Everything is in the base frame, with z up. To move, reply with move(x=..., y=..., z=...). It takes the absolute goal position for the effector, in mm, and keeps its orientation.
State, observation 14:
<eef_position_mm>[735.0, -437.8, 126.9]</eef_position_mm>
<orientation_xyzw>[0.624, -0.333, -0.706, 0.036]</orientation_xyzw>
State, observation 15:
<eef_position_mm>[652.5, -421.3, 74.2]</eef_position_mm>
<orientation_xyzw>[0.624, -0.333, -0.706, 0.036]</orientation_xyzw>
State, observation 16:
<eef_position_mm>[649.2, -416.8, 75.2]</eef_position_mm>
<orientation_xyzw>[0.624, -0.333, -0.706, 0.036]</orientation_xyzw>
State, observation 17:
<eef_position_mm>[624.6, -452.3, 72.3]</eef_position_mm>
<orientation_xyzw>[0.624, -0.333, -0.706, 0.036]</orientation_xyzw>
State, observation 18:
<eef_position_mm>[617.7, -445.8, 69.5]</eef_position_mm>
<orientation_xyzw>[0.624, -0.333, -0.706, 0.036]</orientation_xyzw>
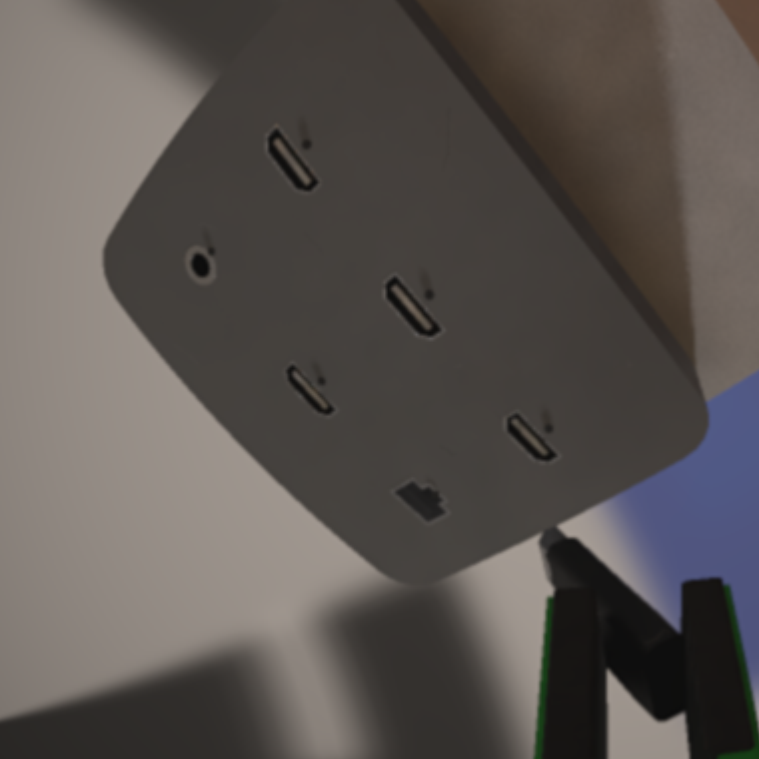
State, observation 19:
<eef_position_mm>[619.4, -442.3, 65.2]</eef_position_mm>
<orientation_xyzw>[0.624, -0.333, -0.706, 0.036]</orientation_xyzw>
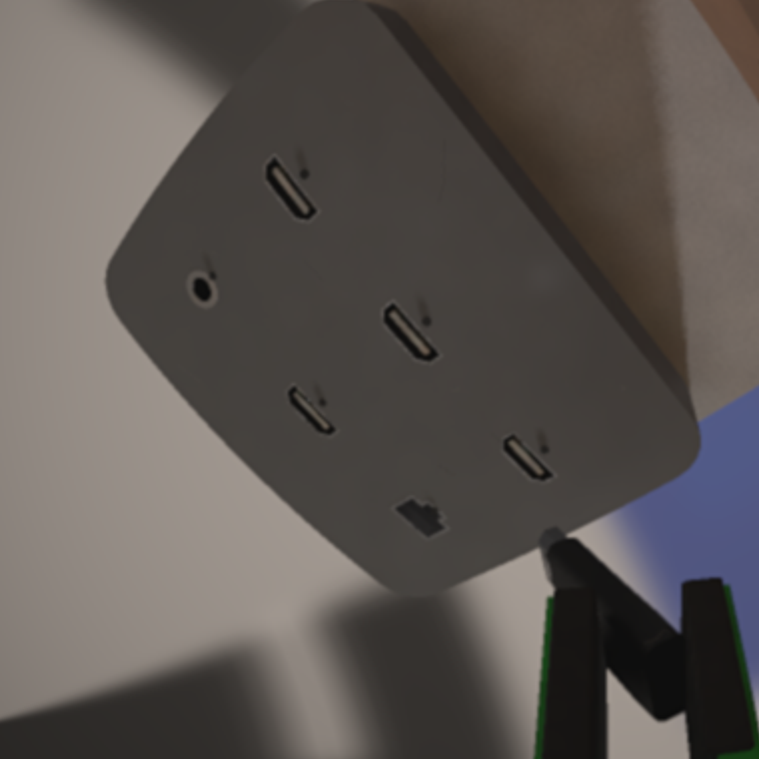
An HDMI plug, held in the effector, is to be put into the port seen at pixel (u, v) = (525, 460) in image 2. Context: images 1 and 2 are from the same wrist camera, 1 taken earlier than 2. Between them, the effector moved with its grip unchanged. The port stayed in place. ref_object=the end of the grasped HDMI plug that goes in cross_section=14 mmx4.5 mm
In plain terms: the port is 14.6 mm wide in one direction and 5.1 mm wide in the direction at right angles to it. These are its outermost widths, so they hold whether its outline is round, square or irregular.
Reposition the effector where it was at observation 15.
move(x=652.5, y=-421.3, z=74.2)
